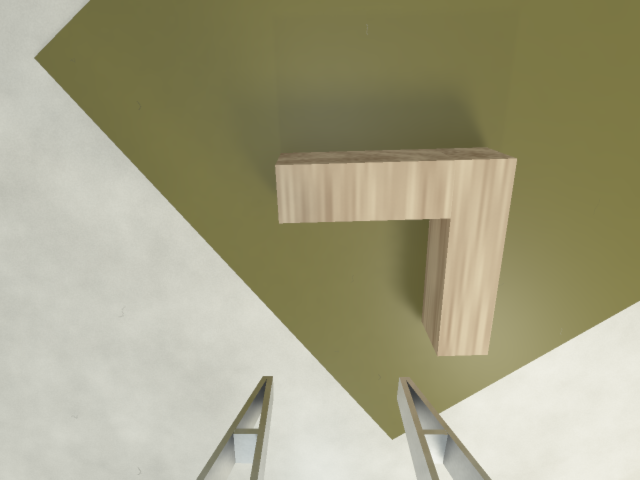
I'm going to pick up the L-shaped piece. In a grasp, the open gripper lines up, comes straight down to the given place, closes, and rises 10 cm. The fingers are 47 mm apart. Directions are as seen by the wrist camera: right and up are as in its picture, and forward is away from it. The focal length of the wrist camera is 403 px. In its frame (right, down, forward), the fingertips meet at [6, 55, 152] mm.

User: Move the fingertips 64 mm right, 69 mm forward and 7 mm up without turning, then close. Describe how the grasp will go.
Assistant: It's held firmly, and lifts cleanly.
